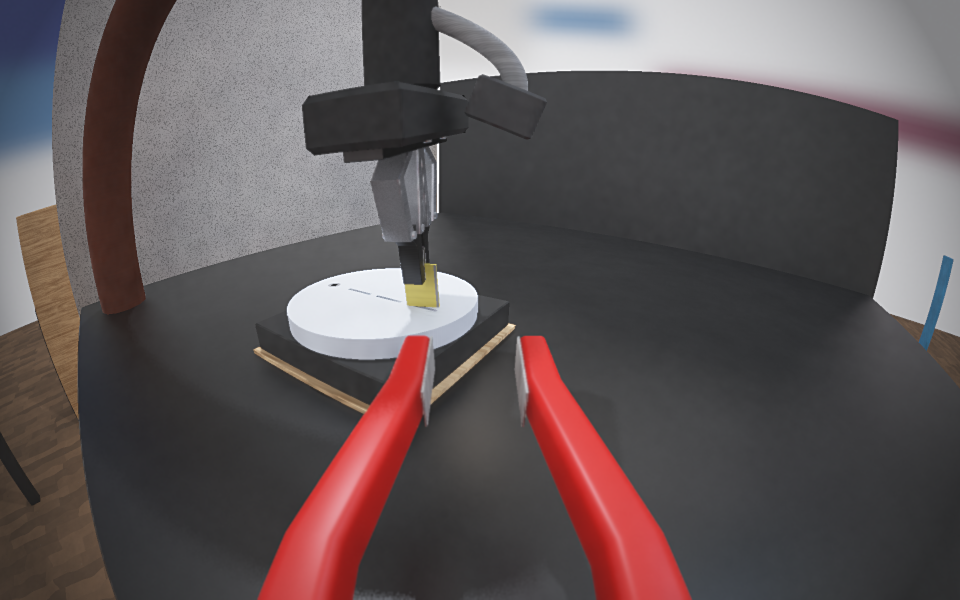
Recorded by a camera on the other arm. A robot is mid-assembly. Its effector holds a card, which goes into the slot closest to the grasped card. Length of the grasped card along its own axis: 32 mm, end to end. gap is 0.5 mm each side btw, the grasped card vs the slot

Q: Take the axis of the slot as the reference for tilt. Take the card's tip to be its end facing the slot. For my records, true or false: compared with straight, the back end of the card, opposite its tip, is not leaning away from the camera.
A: True
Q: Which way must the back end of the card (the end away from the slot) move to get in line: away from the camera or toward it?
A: Away from the camera
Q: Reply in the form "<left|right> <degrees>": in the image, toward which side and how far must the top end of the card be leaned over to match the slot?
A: right 3.6
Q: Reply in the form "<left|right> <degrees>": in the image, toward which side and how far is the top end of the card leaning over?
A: left 3.6
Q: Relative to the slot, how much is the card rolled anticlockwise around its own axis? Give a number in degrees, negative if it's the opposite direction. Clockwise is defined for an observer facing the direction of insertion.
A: 18.7
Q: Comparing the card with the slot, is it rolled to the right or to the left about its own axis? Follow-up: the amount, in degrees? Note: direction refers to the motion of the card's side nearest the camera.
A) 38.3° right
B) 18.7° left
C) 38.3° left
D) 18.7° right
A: D
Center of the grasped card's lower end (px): (423,306)
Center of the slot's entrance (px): (422,307)
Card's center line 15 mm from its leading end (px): (421,286)
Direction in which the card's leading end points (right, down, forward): [0.02, 0.89, 0.46]
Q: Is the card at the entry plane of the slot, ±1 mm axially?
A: Yes
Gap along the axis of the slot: 0.6 mm
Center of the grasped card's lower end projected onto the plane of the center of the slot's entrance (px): (423,306)
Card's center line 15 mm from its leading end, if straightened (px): (422,285)
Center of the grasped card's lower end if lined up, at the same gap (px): (422,306)
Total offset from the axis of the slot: 1.2 mm
